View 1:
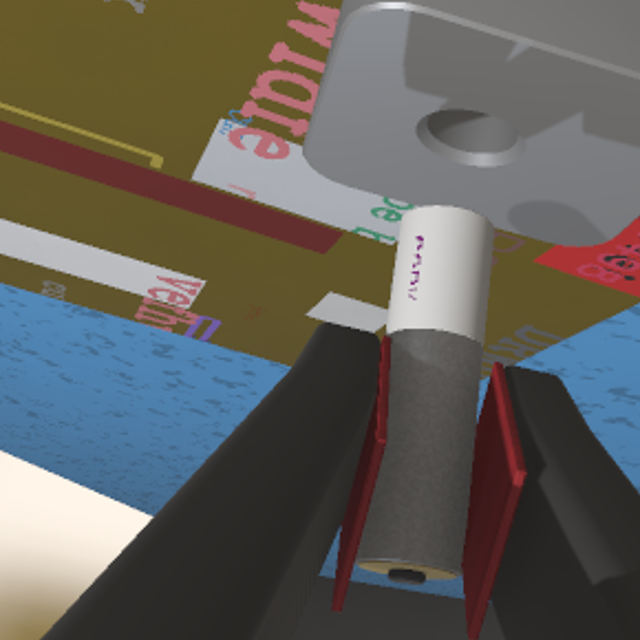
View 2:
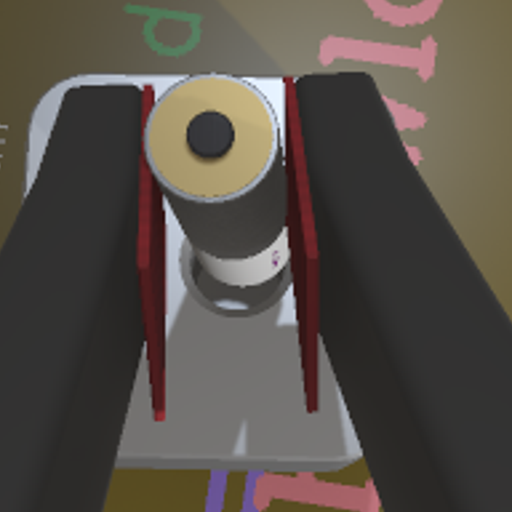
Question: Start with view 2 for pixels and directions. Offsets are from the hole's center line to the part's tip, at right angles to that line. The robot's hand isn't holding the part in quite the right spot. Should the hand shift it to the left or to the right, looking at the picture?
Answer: It should shift it to the left.
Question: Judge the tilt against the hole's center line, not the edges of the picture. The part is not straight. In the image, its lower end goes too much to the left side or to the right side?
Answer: right
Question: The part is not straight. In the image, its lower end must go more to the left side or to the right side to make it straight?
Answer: left
